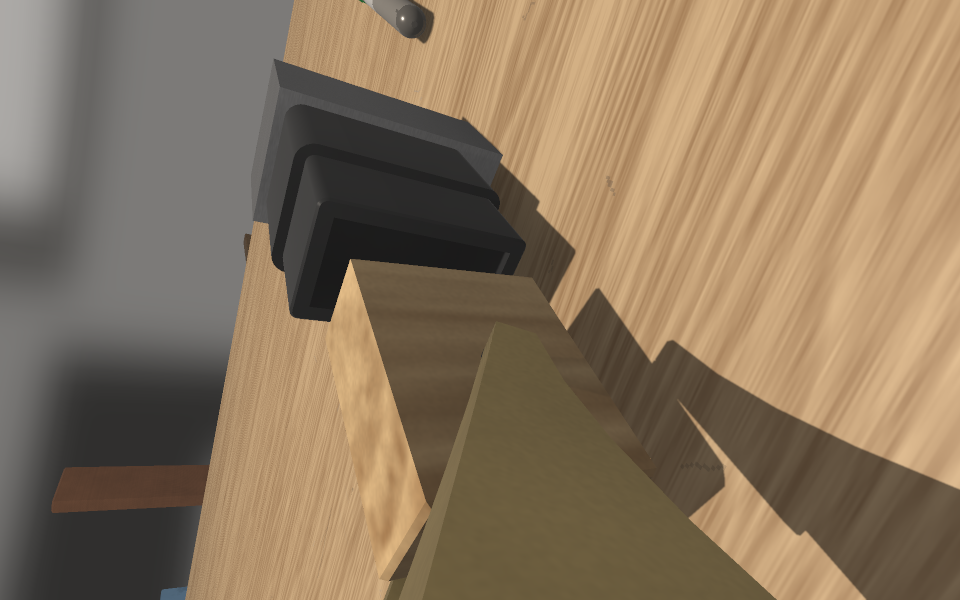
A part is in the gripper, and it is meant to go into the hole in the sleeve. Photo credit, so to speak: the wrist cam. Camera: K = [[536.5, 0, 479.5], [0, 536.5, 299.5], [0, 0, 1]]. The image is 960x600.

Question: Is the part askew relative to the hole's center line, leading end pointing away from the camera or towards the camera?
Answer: towards

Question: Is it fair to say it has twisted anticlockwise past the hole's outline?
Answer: Yes

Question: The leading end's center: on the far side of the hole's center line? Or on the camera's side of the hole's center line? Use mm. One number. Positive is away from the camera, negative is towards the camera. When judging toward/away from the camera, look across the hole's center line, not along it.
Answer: -1.0

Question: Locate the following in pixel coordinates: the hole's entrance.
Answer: (414, 278)

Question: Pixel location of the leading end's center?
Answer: (431, 303)

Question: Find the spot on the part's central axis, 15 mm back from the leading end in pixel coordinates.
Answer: (462, 374)

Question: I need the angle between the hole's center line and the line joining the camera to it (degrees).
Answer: 35°

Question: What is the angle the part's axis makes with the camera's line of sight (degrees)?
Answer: 47°

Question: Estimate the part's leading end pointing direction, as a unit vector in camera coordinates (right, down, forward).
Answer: [-0.35, -0.66, 0.66]

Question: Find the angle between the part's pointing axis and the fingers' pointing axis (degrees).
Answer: 26°

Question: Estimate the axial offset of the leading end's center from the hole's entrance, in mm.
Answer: 9.7 mm

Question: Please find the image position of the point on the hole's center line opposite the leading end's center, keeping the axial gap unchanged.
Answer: (429, 310)

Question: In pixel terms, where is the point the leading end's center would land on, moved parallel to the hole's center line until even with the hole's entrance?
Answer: (416, 272)
